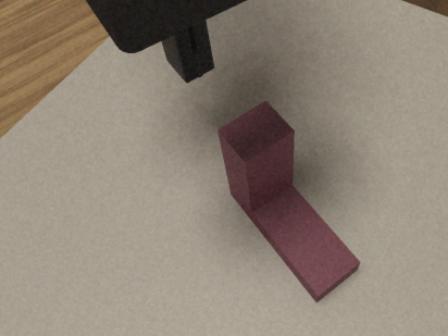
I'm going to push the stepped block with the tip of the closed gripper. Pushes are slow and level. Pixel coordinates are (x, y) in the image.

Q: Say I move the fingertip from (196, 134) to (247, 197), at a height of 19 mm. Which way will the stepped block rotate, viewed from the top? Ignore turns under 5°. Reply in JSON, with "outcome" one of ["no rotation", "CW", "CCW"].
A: {"outcome": "CCW"}
